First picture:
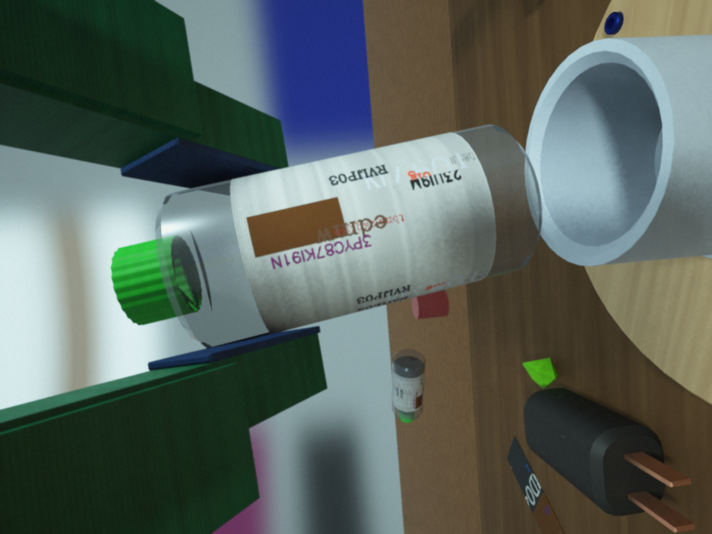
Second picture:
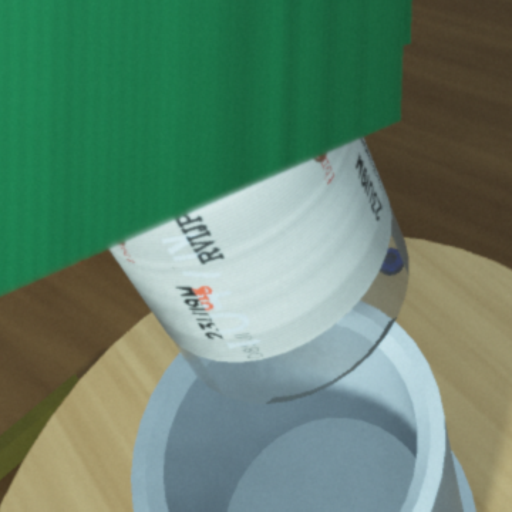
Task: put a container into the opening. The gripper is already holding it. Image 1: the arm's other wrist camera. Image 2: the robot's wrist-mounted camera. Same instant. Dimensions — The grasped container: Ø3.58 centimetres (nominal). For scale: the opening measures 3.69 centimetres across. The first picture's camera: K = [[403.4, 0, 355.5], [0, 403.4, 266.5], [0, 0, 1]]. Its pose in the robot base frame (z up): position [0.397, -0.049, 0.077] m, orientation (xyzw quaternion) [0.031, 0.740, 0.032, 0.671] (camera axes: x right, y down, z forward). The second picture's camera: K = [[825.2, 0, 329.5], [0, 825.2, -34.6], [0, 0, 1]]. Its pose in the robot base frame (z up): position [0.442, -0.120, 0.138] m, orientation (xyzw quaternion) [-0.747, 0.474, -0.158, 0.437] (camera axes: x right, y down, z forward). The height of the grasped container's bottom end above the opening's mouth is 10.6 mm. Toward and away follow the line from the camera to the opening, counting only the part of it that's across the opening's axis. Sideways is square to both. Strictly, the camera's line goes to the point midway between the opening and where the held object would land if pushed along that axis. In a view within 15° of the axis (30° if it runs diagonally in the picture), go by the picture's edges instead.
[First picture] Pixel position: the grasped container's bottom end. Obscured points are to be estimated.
(502, 198)

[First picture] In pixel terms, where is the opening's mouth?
(579, 160)

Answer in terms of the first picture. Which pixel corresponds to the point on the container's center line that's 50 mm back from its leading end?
(302, 246)

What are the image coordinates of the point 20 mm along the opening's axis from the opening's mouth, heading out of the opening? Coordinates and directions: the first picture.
(489, 166)

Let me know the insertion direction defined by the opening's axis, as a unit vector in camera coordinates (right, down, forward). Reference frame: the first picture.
[0.99, -0.09, 0.10]

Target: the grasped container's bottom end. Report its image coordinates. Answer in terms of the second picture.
(296, 292)

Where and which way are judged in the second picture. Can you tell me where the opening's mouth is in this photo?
(286, 433)

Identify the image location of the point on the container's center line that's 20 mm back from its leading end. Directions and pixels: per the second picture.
(248, 202)

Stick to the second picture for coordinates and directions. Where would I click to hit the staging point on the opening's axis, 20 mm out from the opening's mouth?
(253, 357)

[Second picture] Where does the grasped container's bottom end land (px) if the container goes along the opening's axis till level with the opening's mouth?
(310, 331)

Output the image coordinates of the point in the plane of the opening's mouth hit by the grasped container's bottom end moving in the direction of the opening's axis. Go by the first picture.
(543, 195)

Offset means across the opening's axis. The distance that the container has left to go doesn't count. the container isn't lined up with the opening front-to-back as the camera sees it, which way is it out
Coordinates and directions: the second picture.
back, away from the camera

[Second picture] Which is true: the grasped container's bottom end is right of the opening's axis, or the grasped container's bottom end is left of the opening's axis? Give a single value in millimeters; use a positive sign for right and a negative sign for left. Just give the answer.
8.6

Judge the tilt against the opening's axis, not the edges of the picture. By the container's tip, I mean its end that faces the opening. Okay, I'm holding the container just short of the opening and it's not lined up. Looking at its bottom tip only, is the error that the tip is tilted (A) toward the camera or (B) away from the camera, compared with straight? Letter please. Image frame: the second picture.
A

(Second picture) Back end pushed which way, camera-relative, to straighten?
Toward the camera.

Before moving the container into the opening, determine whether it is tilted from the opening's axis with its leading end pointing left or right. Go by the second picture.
right

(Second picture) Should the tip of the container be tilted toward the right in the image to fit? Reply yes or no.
no

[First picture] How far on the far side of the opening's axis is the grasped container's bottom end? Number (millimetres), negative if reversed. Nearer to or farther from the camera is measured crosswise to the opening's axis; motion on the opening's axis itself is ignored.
13.4

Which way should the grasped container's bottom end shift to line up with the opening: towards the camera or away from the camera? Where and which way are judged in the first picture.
towards
